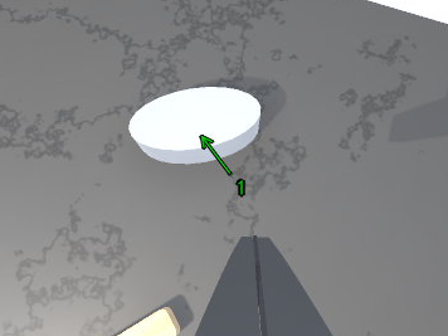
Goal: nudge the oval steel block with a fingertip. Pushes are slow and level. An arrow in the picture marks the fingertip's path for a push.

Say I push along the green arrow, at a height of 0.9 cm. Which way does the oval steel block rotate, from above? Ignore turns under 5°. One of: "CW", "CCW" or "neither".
neither
